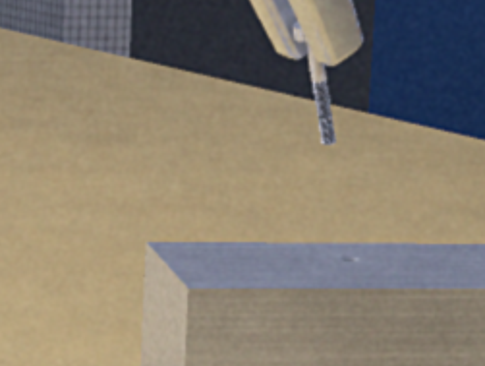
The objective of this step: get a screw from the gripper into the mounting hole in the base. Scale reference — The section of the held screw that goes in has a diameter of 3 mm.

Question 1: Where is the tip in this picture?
(329, 142)
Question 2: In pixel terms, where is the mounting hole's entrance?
(350, 259)
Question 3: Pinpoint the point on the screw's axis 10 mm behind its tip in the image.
(321, 96)
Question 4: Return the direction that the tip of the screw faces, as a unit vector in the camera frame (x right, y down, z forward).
[0.16, 0.90, 0.40]
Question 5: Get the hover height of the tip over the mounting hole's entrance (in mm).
25
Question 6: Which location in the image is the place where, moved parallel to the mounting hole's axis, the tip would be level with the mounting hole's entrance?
(322, 261)
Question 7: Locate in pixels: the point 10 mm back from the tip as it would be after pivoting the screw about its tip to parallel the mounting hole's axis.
(332, 93)
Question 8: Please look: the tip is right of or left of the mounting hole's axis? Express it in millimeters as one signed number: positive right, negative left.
-6
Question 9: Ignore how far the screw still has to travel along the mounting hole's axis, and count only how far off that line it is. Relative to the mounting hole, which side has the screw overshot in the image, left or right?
Left
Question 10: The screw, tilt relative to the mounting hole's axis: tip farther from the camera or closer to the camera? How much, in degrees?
Hard to tell from this view: somewhere between 9° farther and 38° farther. A closer look or another angle would help.
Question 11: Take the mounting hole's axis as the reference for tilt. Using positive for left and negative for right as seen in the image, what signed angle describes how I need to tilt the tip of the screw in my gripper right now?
11°
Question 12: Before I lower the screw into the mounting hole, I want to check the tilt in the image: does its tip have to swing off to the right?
No
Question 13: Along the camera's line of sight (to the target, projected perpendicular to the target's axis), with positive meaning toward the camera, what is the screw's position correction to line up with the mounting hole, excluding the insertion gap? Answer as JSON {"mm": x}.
{"mm": -4}
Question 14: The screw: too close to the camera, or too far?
Too close
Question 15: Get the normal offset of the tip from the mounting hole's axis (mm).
7
